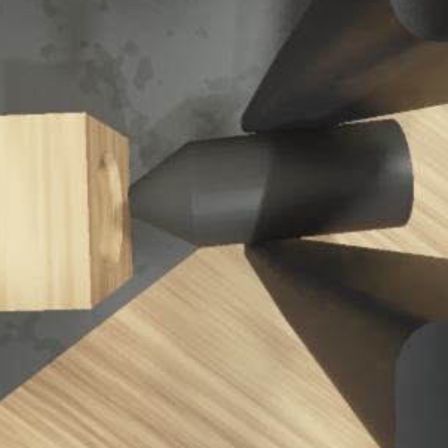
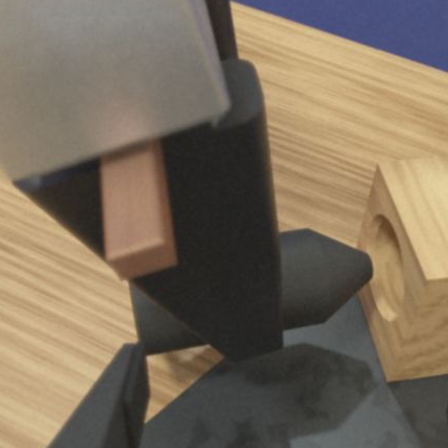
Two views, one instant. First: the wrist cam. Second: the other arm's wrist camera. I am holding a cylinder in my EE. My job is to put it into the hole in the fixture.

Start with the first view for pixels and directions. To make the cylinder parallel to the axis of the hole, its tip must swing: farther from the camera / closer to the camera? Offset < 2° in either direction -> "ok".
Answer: ok
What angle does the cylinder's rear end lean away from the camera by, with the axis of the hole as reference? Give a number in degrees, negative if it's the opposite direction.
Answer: 0
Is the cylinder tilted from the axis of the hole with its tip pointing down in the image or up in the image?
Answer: down
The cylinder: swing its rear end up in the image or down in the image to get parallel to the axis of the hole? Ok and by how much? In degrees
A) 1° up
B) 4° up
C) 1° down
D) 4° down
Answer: D
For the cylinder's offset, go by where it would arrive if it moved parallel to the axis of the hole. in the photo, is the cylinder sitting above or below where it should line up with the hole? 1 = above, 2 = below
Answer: 1
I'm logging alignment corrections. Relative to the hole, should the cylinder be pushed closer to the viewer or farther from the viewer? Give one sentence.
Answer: It should be pushed farther from the viewer.
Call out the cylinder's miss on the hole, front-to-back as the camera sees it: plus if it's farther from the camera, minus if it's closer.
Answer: -4.2 mm
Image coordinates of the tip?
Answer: (131, 201)
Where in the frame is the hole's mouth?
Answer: (110, 210)
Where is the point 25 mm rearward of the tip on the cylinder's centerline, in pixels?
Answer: (228, 191)
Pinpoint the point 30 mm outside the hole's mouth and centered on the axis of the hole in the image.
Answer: (223, 206)
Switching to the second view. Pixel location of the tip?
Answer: (368, 266)
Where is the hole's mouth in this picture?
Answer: (384, 267)
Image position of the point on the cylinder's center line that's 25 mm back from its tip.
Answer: (284, 280)
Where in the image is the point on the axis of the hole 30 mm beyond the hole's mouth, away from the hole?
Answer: (285, 278)
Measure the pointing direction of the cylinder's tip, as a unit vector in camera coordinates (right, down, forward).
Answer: [0.96, -0.16, 0.22]
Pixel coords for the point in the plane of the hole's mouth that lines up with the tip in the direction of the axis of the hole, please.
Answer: (389, 264)
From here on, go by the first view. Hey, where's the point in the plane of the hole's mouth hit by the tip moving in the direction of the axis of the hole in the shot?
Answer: (106, 202)
